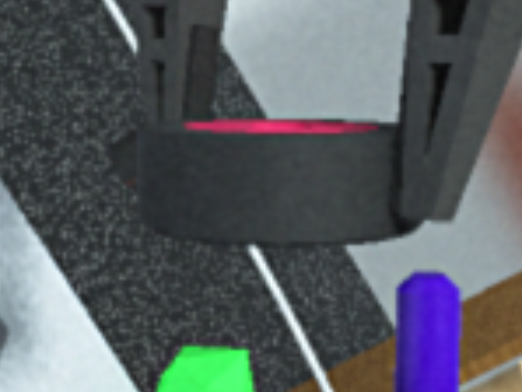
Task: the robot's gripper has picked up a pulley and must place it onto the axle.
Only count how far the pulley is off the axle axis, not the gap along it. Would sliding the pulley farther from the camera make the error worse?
Yes
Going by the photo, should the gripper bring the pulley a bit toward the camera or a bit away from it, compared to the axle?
A bit toward the camera, 28.0 mm.
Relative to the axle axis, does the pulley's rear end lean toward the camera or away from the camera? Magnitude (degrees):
0°
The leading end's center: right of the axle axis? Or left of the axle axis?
Left
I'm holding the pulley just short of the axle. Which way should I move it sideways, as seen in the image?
Right.
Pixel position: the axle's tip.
(428, 274)
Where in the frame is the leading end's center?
(280, 223)
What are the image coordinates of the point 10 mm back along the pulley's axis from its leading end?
(280, 148)
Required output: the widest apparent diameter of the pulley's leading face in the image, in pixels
287 px
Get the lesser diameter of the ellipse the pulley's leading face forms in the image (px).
46 px
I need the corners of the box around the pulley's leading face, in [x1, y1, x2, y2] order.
[136, 203, 423, 249]
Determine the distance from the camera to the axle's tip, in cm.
11.0 cm
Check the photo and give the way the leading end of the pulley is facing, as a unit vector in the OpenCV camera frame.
[-0.01, 1.00, 0.07]
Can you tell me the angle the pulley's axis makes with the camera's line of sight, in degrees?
81°
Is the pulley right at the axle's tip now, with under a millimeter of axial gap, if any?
Yes
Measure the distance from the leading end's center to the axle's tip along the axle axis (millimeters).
0.7 mm
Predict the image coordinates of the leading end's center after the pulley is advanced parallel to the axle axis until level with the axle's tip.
(280, 228)
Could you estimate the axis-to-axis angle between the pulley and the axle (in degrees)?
0°
